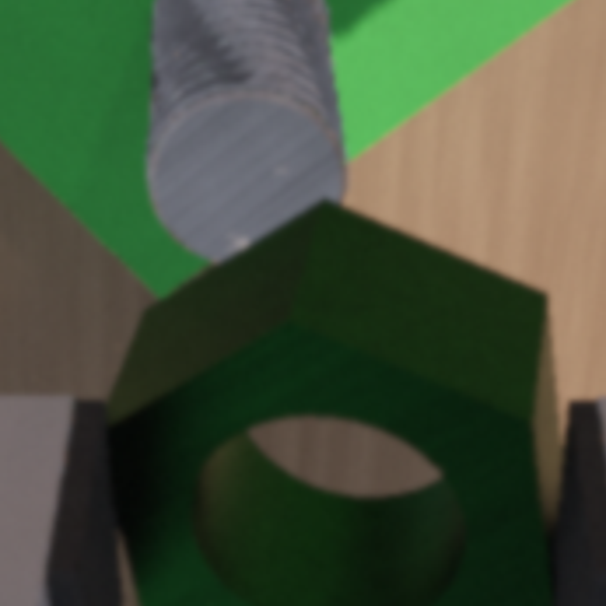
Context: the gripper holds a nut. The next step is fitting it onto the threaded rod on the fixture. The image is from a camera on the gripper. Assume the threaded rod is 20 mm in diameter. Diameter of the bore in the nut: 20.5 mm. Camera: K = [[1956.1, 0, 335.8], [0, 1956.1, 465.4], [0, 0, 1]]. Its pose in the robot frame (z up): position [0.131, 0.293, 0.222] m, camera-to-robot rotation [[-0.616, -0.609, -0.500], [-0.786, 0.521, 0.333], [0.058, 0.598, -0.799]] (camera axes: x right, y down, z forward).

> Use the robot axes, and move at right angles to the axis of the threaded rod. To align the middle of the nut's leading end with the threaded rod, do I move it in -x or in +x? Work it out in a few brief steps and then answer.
Move right ≈ -8.1 mm, along [-0.57, -0.82, 0.00]
Move away from the camera ≈ 1.0 mm, along [-0.82, 0.57, 0.00]
x: -8.1 × -0.57 + 1.0 × -0.82 = 3.8 mm
So: +x

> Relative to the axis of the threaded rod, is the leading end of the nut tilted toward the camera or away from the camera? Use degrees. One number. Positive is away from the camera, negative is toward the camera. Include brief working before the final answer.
Leading end at (358, 395)
10 mm back along its center line: (340, 471)
If it were straight, that would be at (367, 470)
The difference has a component of 0.8 px away from the camera
At about 10.43 px/mm, that's 0.8 / 10.43 = 0.1 mm
Its back end leans asin(0.1 / 10) = 1° that way, so its leading end points toward the camera
So: -1

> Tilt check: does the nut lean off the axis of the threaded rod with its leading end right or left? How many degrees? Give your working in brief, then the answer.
Leading end at (358, 395)
10 mm back along its center line: (340, 471)
If it were straight, that would be at (367, 470)
The difference has a component of 26.6 px left
At about 13.07 px/mm, that's 26.6 / 13.07 = 2.0 mm
Its back end leans asin(2.0 / 10) = 12° that way, so its leading end points right
So: 12 degrees right

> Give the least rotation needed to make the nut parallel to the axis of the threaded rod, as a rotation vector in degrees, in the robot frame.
[10, -6, 0]

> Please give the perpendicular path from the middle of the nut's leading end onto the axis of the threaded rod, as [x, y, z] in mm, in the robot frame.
[3.8, 7.2, 0.0]

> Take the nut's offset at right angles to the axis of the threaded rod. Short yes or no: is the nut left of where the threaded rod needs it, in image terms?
No

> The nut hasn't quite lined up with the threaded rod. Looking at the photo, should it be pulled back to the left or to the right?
It should be pulled back to the left.

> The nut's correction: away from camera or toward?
Away from the camera.

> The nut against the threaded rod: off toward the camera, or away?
toward the camera
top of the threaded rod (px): (248, 184)
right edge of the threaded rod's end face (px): (341, 176)
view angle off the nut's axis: 37 degrees
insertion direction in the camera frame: [-0.06, -0.60, 0.80]
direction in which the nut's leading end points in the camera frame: [0.14, -0.61, 0.78]

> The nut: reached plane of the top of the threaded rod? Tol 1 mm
no
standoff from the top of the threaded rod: 38.5 mm
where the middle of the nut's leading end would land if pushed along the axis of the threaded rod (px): (331, 168)
